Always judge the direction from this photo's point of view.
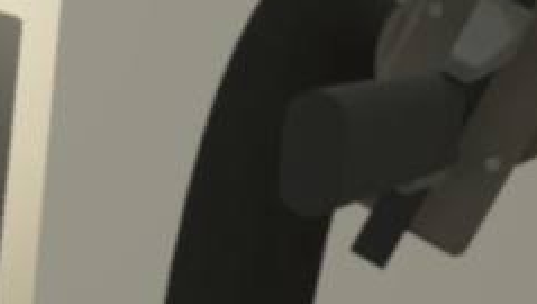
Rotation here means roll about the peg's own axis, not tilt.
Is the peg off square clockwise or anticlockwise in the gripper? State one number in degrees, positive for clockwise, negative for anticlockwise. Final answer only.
-23
